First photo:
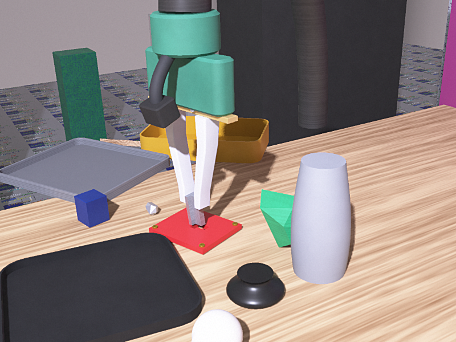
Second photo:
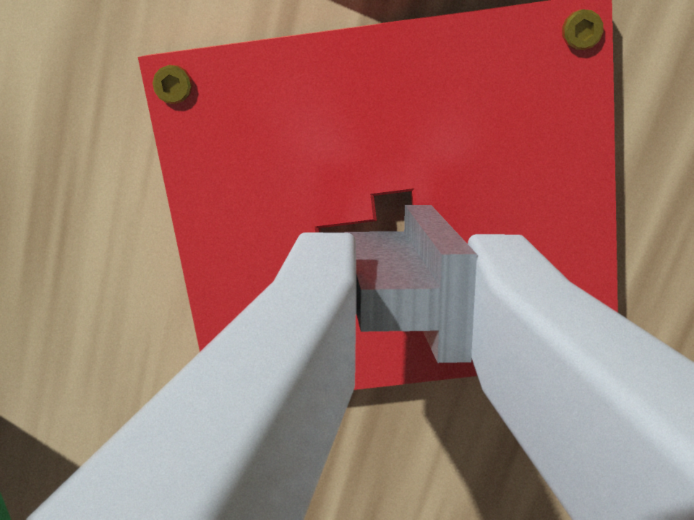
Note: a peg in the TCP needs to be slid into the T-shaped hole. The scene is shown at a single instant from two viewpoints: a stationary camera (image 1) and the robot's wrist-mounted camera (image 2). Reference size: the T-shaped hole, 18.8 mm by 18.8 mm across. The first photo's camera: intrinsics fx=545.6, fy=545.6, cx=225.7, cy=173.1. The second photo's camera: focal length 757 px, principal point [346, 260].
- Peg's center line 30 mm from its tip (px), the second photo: [410, 294]
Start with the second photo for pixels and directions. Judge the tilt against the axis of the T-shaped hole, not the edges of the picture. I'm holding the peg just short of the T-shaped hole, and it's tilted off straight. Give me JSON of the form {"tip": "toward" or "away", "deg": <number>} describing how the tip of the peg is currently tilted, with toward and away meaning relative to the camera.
{"tip": "away", "deg": 3}
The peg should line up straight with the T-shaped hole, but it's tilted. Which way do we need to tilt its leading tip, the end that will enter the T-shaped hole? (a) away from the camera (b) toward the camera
b
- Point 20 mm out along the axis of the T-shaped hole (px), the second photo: [371, 279]
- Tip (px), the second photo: [387, 247]
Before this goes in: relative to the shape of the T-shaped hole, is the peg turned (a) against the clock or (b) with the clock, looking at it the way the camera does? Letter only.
b
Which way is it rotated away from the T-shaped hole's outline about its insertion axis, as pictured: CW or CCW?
CW
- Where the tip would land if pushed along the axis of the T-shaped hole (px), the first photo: [199, 224]
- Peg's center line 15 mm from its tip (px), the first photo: [197, 212]
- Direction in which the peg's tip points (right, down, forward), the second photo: [-0.07, -0.26, 0.96]
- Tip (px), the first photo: [198, 223]
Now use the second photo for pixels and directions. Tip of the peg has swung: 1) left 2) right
1
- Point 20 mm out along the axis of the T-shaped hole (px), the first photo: [200, 210]
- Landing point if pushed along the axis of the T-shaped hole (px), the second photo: [386, 244]
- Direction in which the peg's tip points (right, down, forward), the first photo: [0.13, 0.91, 0.38]
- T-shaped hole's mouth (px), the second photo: [369, 244]
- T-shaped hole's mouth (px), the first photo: [201, 225]
